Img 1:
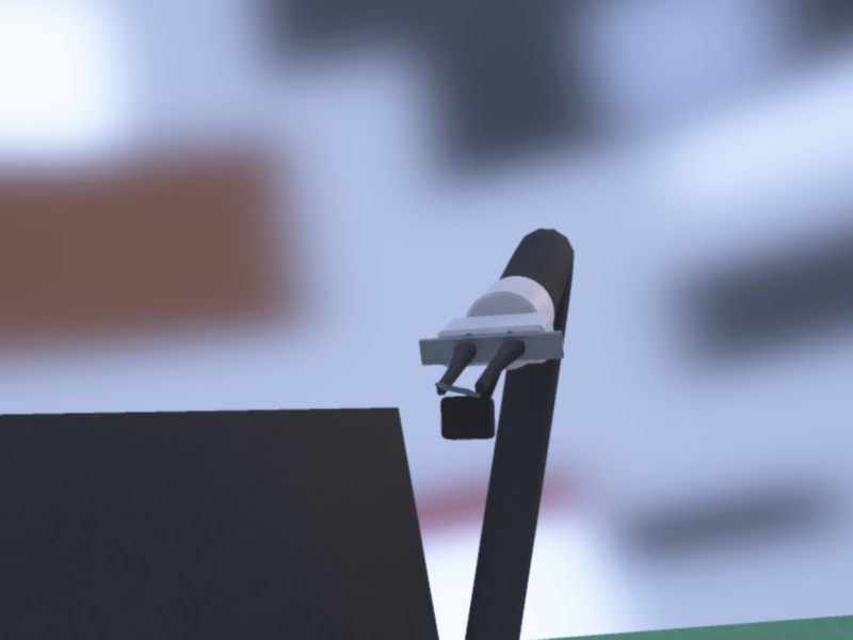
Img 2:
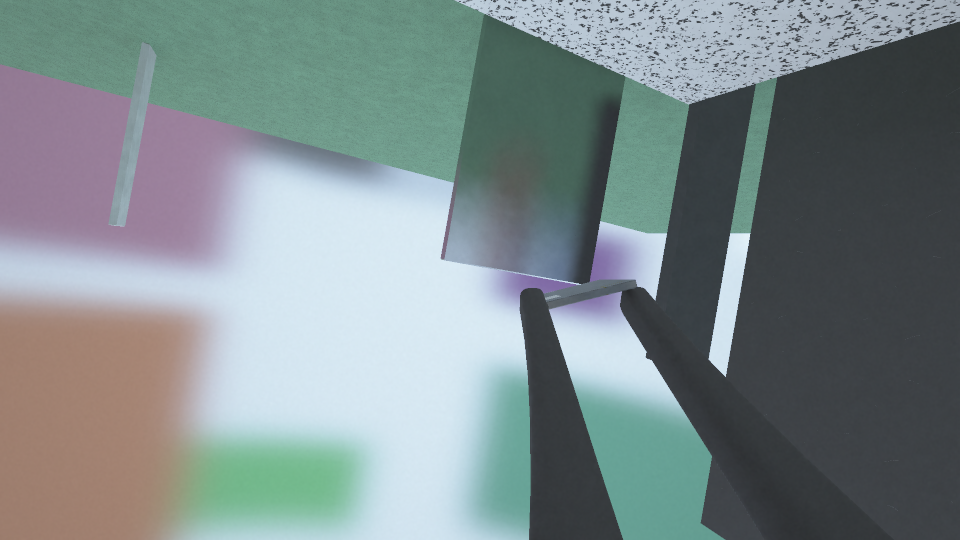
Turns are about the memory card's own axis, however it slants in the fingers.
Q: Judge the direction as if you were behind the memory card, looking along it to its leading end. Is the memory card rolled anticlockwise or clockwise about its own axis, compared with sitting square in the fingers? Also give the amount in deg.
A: Anticlockwise, 13°

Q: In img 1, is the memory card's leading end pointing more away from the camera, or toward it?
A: Toward
